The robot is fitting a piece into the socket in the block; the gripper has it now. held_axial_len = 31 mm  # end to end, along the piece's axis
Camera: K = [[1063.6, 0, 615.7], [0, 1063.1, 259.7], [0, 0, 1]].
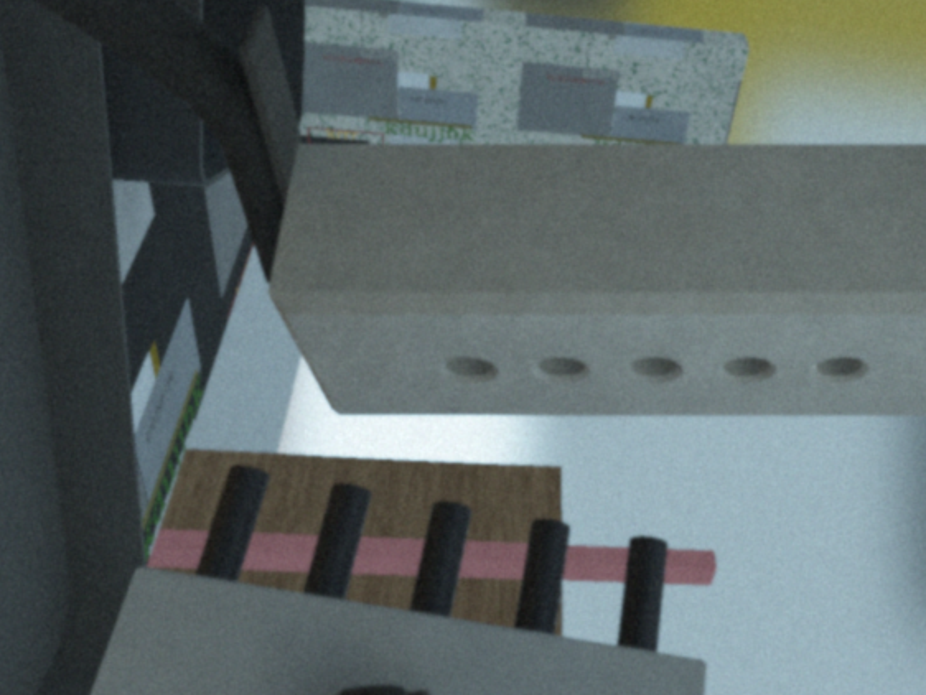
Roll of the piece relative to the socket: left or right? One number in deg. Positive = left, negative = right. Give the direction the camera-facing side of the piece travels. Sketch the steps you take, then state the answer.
Across its leading end, its midline runs from (230, 469) to (666, 545)
Matched to the socket, that would run from (239, 481) to (671, 534)
So it's rolled about 10° right
So: -10
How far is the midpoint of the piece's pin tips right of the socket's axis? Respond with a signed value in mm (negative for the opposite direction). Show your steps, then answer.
Leading end at (452, 507), socket at (654, 370)
Gap along the axis ≈ 12.4 mm
Pushed straight in, it lands at (464, 367)
Its miss has a component of 189.9 px left
Scale that way ≈ 11.64 px/mm
Offset = 189.9 / 11.64 = 16.3 mm
So: -16.3
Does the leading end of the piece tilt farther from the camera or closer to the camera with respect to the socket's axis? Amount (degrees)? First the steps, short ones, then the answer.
If it were straight, the piece would be seen about 71° from end-on
It's seen about 73° from end-on
Its back end leans 73 - 71 = 2° farther from the camera, so its leading end points closer to the camera
So: 2 degrees closer
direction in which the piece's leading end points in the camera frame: [0.12, -0.84, 0.52]
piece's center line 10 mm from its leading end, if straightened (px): (441, 637)
